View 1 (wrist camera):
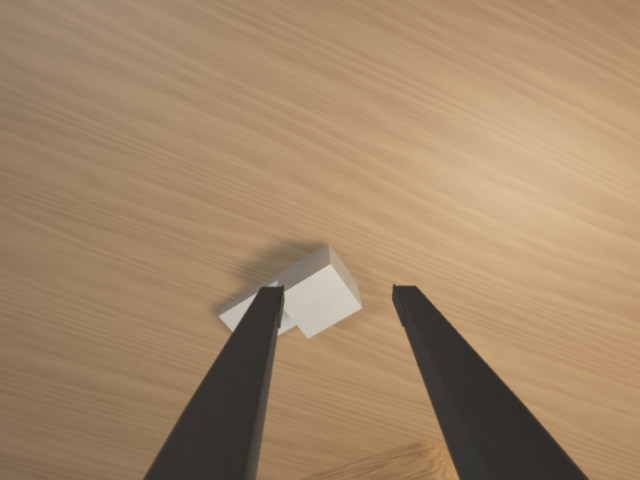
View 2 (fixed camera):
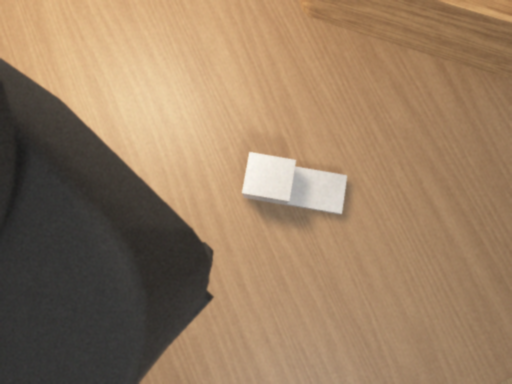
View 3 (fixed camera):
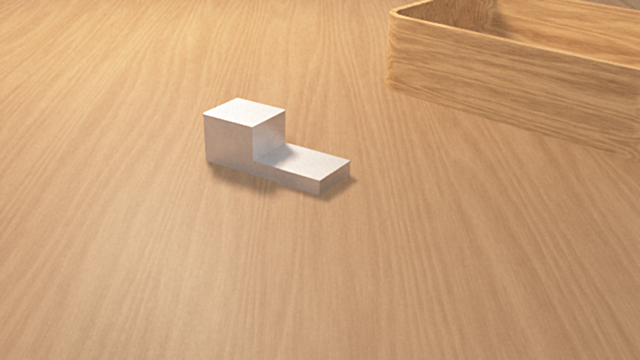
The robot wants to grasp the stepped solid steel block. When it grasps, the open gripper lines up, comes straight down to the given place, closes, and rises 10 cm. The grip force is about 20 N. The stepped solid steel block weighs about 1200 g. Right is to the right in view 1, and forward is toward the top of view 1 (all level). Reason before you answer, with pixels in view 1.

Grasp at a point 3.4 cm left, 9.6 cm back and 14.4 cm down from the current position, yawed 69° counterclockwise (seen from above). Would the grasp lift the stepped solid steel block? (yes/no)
Open fingertips: (277, 325) and (292, 287)
Their height above the table: 3.4 cm
Way in: a finger hits the stepped solid steel block at (288, 292).
Answer: no
